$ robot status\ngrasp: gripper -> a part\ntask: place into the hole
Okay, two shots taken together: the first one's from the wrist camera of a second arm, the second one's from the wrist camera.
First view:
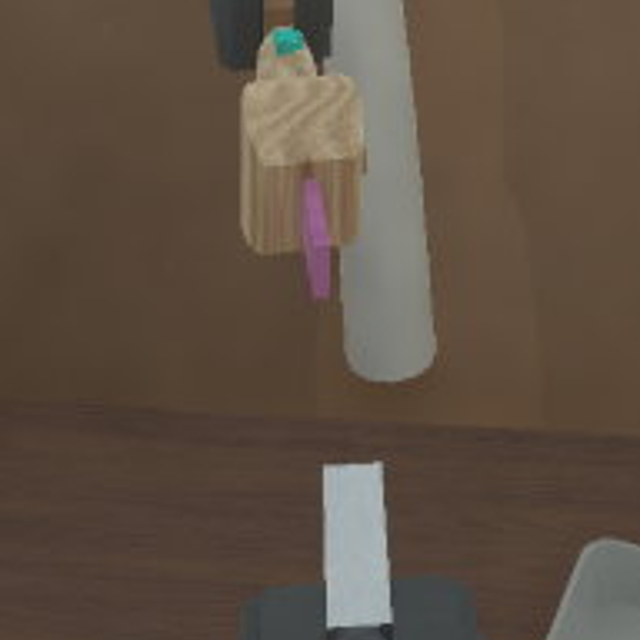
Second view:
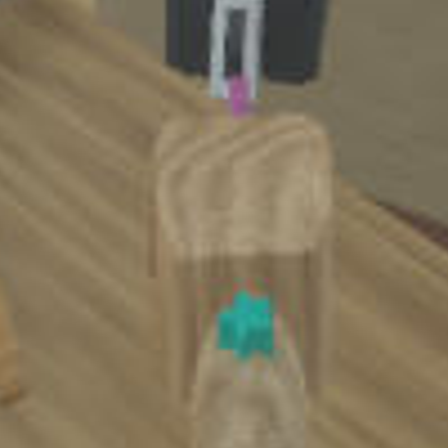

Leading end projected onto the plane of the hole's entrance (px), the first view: (327, 495)
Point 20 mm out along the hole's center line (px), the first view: (344, 314)
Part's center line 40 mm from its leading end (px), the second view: (248, 379)
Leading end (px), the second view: (238, 109)

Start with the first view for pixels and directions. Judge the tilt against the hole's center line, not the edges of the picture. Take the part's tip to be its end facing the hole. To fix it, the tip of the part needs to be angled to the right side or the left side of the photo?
It needs to be angled to the left side.
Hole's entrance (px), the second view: (234, 45)
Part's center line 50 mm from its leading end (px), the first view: (283, 62)

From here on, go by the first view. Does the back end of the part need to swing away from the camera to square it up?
No
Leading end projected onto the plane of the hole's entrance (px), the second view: (254, 47)
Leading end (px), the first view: (321, 271)
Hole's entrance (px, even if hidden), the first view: (352, 493)
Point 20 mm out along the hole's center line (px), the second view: (220, 91)
